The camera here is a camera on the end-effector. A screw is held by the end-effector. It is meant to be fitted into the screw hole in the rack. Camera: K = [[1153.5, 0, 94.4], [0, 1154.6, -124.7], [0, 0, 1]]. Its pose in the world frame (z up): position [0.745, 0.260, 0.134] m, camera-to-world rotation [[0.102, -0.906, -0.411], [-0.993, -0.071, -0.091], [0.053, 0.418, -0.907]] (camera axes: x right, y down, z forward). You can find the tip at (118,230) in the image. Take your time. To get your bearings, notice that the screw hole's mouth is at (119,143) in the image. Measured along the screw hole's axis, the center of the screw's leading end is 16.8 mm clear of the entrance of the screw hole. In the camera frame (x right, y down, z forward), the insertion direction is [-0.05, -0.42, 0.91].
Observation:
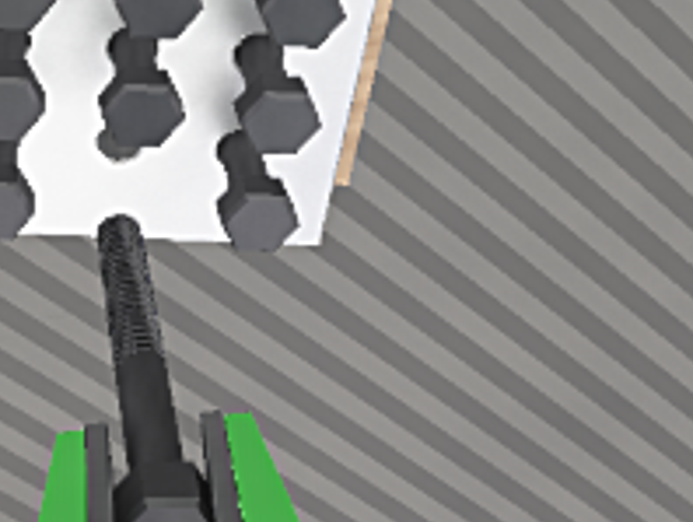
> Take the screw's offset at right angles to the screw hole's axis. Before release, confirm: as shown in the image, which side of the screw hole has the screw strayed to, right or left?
Left
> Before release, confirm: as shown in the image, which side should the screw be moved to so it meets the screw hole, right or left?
Right
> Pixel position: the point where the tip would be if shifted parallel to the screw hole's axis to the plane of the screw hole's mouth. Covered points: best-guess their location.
(109,147)
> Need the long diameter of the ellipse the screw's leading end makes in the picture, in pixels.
45
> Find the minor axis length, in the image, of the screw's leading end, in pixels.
35
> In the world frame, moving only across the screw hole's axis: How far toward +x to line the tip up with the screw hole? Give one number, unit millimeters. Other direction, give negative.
0.8
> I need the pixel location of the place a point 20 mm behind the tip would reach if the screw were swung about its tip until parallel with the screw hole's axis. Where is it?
(131,354)
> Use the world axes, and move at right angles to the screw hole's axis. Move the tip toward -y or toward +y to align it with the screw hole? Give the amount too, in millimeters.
1.3 mm -y
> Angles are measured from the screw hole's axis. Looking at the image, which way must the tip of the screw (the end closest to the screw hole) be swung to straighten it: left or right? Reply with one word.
right
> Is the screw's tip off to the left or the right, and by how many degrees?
The left, 2°
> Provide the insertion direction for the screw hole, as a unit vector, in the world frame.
[0.00, 0.00, -1.00]
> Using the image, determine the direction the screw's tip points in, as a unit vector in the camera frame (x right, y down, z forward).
[-0.09, -0.41, 0.91]
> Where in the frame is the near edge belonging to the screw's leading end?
(116,212)
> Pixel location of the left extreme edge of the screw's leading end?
(96,233)
